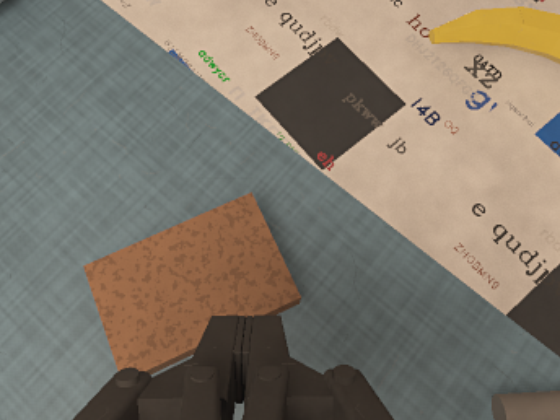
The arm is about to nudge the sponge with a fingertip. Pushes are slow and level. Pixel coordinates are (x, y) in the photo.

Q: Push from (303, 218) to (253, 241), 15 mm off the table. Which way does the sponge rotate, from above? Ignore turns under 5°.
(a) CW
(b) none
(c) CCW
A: b
